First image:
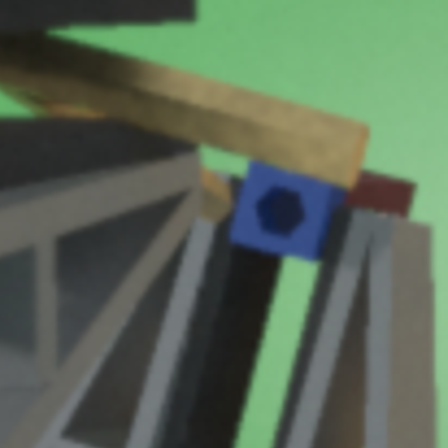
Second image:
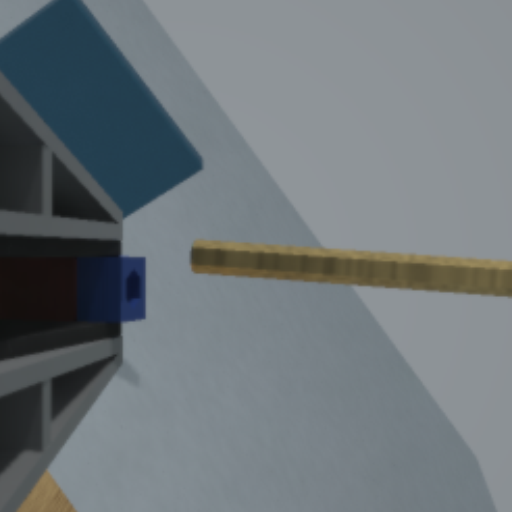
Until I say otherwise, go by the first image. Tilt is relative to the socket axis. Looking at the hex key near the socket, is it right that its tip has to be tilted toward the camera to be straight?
Yes
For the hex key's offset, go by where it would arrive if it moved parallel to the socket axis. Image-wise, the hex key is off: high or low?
High
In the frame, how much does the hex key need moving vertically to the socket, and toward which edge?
1 mm, toward the bottom edge
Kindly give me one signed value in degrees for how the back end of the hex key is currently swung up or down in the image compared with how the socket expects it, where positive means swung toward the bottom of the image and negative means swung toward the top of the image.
-8°
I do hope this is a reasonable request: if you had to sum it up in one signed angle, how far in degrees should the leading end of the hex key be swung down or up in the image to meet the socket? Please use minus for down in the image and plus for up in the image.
+8°
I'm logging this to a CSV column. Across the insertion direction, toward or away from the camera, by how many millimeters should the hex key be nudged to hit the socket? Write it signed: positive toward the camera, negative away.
4
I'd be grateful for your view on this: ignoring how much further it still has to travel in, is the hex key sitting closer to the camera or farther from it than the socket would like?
farther
